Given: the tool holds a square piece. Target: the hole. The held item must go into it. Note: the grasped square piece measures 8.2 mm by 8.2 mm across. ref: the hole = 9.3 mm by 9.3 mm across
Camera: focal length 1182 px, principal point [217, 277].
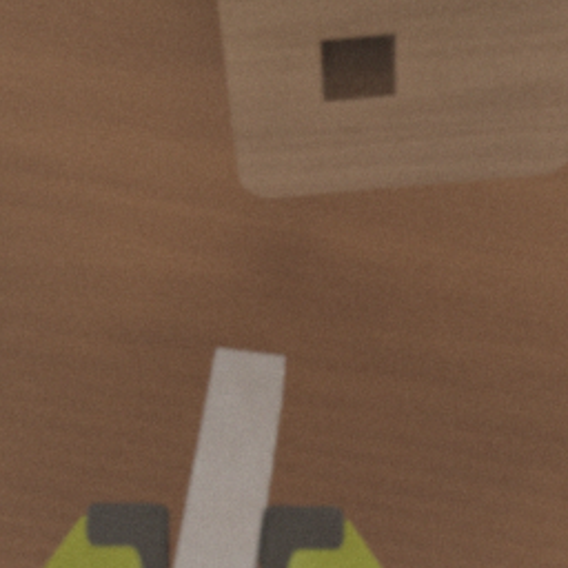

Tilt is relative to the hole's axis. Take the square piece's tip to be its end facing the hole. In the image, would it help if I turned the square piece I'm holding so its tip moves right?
No

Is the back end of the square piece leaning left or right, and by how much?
Left, 10°

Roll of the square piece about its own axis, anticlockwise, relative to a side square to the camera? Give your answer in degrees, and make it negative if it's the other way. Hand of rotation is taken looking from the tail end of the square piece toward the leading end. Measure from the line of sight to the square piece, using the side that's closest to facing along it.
4

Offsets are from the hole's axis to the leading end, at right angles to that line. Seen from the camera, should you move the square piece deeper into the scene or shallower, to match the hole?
Shallower

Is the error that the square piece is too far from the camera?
Yes

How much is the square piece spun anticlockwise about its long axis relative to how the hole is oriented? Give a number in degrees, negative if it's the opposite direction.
-7

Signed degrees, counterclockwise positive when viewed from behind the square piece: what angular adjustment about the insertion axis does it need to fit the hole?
+7

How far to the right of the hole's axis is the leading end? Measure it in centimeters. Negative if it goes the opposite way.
-1.68

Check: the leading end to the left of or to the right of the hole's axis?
Left

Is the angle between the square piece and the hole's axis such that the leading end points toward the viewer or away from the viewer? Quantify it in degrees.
Toward, 6°

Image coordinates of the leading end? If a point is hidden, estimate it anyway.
[250, 369]

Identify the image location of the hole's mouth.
[359, 69]

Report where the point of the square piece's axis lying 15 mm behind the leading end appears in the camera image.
[232, 476]

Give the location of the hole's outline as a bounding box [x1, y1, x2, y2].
[320, 34, 396, 103]

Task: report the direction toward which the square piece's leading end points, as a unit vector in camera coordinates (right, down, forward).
[0.15, -0.76, 0.63]

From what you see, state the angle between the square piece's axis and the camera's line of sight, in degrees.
55°

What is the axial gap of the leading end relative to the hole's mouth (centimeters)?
2.97 cm

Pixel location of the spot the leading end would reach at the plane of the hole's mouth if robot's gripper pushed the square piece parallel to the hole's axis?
[244, 211]

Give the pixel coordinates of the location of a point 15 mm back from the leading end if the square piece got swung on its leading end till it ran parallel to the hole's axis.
[253, 468]

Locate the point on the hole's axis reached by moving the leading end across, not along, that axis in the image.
[384, 223]
